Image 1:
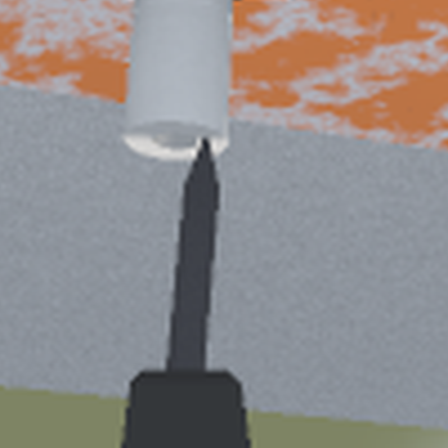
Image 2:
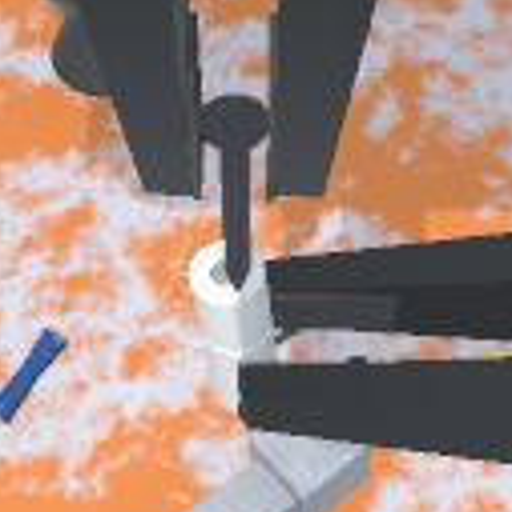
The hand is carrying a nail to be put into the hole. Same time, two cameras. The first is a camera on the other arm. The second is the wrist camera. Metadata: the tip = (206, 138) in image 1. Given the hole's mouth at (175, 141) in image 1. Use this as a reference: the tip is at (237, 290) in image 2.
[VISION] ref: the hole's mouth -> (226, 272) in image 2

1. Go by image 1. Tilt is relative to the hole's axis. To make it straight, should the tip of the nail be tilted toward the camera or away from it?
The tip should be tilted 4° toward the camera.

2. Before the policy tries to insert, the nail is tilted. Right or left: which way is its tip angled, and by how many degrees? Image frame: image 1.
Right, 2 degrees

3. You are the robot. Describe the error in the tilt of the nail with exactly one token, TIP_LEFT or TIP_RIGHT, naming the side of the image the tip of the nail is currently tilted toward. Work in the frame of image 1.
TIP_RIGHT

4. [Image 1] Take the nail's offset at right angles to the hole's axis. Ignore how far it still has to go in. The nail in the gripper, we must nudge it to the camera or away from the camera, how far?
Away from the camera, 1.5 mm.

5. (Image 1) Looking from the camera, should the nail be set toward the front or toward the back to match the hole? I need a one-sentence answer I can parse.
It should be set toward the back.

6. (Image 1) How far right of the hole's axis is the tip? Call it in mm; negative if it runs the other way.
+2.7

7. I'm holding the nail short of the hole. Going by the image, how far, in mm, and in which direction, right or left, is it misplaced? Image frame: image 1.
2.7 mm, right
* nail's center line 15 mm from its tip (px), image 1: (191, 298)
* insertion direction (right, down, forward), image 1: [0.06, -0.90, 0.42]
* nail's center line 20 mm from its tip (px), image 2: (235, 189)
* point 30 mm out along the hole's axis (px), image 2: (198, 119)
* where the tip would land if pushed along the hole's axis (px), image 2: (238, 291)
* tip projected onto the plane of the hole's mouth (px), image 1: (206, 136)
